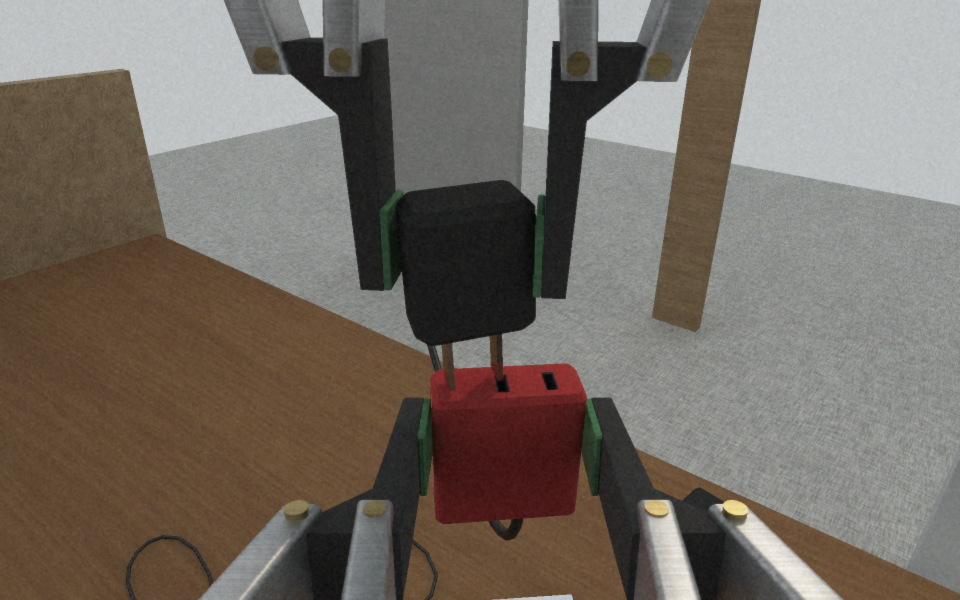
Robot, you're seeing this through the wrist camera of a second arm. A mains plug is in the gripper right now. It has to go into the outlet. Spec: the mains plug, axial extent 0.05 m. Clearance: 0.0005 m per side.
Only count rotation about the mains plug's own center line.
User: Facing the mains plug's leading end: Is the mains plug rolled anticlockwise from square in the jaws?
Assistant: No

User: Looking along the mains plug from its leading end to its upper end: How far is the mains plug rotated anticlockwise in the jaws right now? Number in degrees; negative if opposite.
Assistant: -22

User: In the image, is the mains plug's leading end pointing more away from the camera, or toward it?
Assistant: Away

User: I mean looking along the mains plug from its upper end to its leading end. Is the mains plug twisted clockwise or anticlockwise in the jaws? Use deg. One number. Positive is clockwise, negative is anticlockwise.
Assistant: -22
